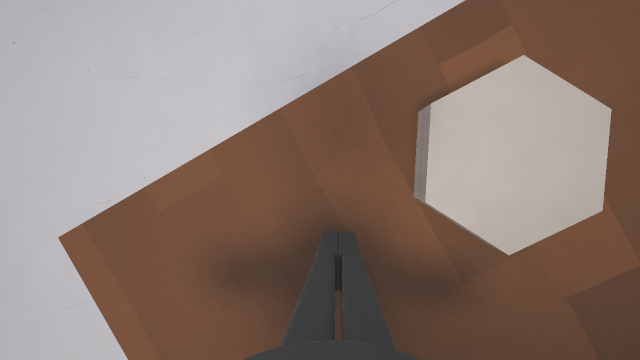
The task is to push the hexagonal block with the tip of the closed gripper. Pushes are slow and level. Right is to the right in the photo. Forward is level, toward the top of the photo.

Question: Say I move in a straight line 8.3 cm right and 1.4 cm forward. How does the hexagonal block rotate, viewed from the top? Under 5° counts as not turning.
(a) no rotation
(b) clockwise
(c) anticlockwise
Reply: c

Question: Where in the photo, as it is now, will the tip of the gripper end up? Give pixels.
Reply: (513, 222)

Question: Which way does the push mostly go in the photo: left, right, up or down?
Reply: right

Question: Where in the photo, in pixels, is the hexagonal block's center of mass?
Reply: (502, 157)
